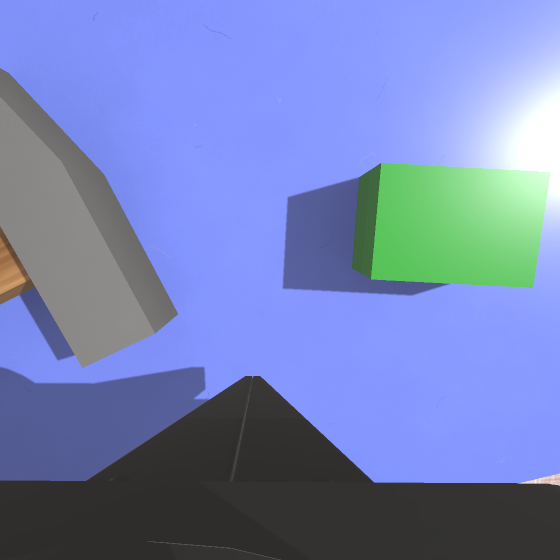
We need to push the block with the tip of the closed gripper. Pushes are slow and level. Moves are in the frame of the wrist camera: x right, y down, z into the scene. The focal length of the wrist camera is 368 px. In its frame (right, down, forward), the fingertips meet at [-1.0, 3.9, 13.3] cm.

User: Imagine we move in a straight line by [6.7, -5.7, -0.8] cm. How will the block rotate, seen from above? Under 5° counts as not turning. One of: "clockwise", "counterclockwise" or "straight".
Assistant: clockwise

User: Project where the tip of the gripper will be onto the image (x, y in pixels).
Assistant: [449, 227]

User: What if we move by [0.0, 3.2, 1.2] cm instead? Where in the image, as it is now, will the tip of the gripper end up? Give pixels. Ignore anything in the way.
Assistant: [255, 459]

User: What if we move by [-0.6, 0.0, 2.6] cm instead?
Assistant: [243, 370]
